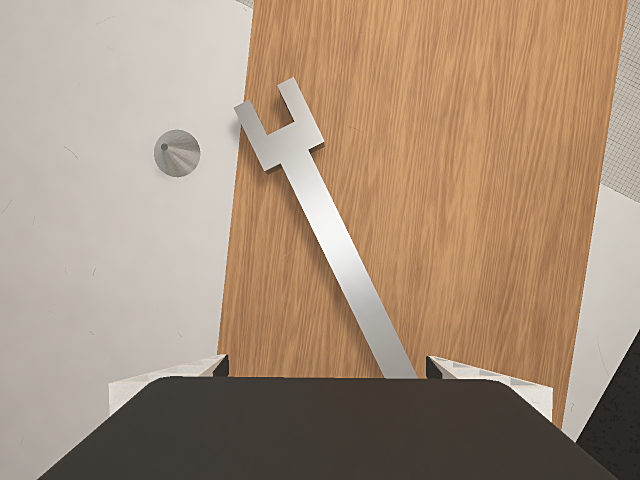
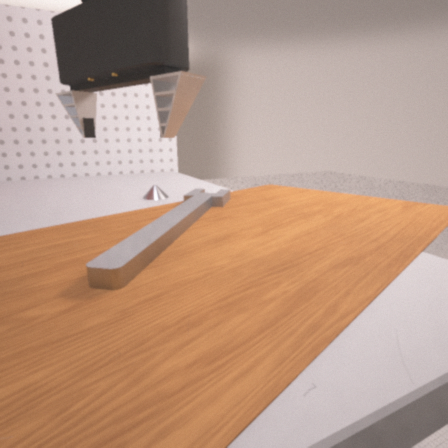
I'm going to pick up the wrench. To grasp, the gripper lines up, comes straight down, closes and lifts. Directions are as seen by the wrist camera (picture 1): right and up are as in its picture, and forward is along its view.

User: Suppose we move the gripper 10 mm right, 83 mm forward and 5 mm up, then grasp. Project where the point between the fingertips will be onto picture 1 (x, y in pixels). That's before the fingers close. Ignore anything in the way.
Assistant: [335, 315]

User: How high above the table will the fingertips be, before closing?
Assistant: 6 mm

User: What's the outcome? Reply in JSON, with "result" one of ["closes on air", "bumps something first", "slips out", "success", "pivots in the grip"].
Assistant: {"result": "pivots in the grip"}

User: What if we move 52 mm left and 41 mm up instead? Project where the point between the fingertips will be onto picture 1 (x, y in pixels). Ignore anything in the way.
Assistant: [230, 290]

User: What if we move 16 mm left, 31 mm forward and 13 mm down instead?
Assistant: [301, 363]
